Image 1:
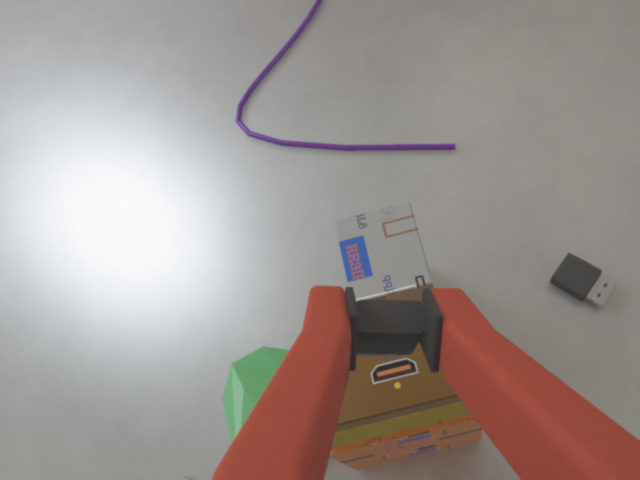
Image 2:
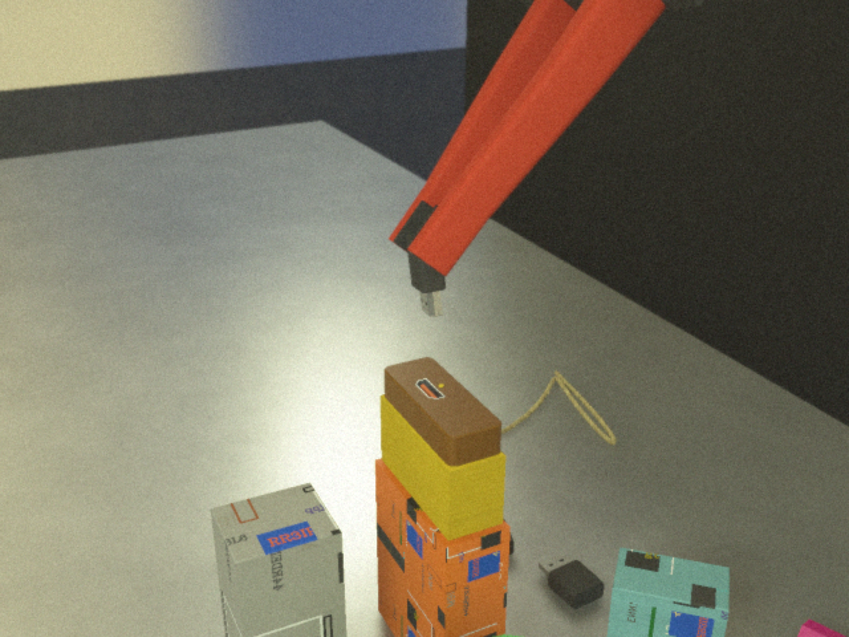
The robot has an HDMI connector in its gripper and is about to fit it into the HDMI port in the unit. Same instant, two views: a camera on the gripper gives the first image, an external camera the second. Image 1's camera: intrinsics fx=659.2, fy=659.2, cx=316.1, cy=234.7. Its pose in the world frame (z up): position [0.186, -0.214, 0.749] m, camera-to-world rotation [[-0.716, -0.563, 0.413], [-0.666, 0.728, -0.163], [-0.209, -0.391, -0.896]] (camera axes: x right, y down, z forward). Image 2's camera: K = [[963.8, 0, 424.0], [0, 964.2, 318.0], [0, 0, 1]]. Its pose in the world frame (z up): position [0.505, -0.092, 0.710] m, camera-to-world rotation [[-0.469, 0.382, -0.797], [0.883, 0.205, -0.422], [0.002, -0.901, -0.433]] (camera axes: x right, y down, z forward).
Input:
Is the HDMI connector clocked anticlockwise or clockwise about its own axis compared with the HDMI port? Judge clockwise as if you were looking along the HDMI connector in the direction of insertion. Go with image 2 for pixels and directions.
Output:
clockwise
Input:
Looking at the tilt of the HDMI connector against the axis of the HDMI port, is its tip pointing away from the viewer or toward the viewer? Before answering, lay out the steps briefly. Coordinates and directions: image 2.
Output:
If it were straight, the HDMI connector would be seen about 65° from end-on
It's seen about 77° from end-on
Its tail end leans 77 - 65 = 12° away from the viewer, so its tip points toward the viewer
=> toward
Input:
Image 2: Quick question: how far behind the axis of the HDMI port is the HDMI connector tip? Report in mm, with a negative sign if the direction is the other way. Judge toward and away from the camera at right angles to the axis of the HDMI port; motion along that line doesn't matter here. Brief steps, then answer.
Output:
Image 2: tip at (431, 312), HDMI port at (428, 389)
Image 1: tip at (377, 349), HDMI port at (393, 370)
Let g be the gap along the axis, d the offset away from image 2's camera, and s the offset to the right in image 2
s ≈ 0.9 mm
In image 2 it looks 26.9 mm out along the axis: 0.87 g + 0.5 d = 26.9
In image 1 it looks -1.5 mm across the axis (right is positive): 0.77 d - 0.63 s = -1.5
Solving: g = 31.6 mm, d = -1.2 mm
=> -1.2
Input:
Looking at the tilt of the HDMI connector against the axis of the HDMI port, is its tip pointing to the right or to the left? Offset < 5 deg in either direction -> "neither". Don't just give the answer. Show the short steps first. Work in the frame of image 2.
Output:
Tip at (431, 312)
10 mm back along its center line: (428, 285)
If it were straight, that would be at (431, 286)
The difference has a component of 3.4 px to the left
At about 2.87 px/mm, that's 3.4 / 2.87 = 1.2 mm
Its tail end leans asin(1.2 / 10) = 7° that way, so its tip points to the right
=> right
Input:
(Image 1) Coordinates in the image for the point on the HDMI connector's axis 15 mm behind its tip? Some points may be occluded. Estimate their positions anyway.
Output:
(383, 332)
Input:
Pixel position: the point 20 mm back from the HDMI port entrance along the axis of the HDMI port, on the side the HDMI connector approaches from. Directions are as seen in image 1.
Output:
(386, 356)
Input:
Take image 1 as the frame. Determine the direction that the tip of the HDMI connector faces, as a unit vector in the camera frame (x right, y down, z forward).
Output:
[-0.03, 0.45, 0.89]
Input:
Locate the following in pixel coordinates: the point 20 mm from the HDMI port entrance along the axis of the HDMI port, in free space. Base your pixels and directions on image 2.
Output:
(428, 340)
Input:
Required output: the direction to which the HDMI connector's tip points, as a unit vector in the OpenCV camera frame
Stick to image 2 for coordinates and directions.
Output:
[0.12, 0.97, 0.22]
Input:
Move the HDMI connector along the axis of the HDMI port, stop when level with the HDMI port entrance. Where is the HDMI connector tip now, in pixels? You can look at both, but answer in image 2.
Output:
(431, 390)
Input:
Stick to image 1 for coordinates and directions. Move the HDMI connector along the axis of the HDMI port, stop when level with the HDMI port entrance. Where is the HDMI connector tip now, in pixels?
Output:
(389, 371)
